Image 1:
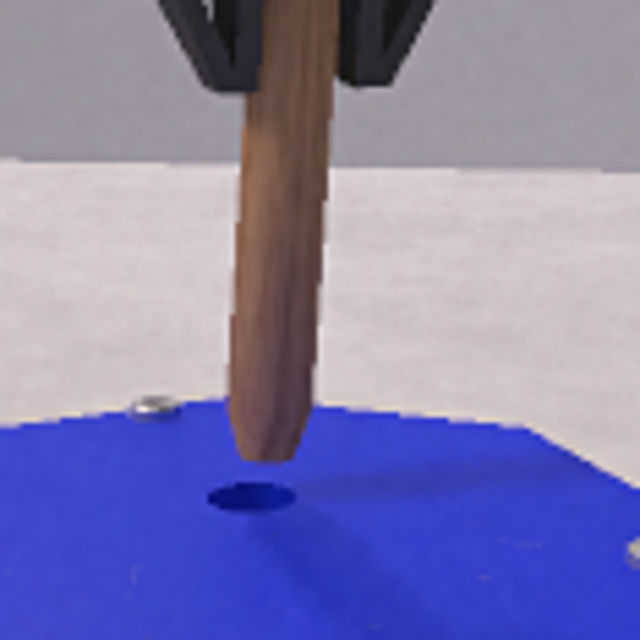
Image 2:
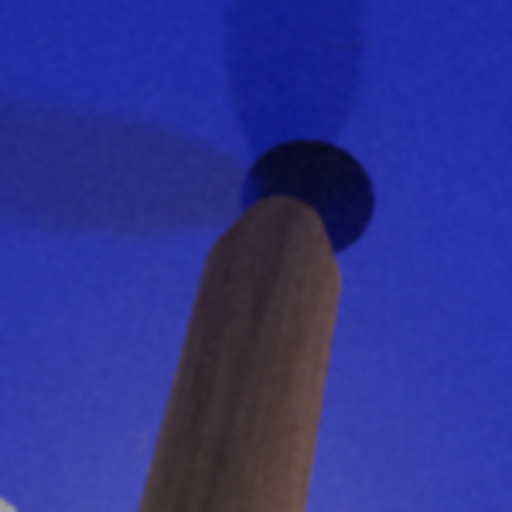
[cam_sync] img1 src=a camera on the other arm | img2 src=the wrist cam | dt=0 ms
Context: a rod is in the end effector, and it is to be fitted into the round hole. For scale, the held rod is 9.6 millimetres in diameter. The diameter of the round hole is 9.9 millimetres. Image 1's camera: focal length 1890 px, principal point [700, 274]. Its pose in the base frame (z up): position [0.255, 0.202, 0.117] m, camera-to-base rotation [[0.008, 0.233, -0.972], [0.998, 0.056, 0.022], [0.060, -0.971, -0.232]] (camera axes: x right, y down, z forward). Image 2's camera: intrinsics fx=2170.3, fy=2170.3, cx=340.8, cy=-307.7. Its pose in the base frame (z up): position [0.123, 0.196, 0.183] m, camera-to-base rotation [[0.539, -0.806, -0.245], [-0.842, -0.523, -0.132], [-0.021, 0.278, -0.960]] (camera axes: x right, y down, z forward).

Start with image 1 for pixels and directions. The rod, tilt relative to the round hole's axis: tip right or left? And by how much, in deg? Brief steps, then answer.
Tip at [266, 455]
50 mm back along its center line: [293, 16]
If it were straight, that would be at [269, 17]
The difference has a component of 24.6 px right
At about 9.48 px/mm, that's 24.6 / 9.48 = 2.6 mm
Its back end leans asin(2.6 / 50) = 3° that way, so its tip points left
Answer: 3° left
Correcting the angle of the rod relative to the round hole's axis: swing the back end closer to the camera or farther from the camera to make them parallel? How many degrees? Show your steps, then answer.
If it were straight, the rod would be seen about 71° from end-on
It's seen about 74° from end-on
Its back end leans 74 - 71 = 3° farther from the camera, so its tip points closer to the camera
Answer: 3° closer
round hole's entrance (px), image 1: [252, 497]
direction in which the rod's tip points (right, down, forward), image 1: [-0.10, 0.98, 0.16]
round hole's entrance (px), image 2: [307, 199]
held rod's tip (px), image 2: [281, 233]
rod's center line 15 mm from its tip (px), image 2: [254, 360]
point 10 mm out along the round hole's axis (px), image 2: [302, 272]
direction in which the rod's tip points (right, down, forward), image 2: [0.09, -0.31, 0.95]
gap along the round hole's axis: 4.8 mm
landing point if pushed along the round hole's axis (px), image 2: [284, 200]
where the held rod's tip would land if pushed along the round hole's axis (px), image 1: [266, 495]
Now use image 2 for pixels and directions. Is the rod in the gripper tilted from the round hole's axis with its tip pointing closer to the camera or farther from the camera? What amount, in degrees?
2° closer
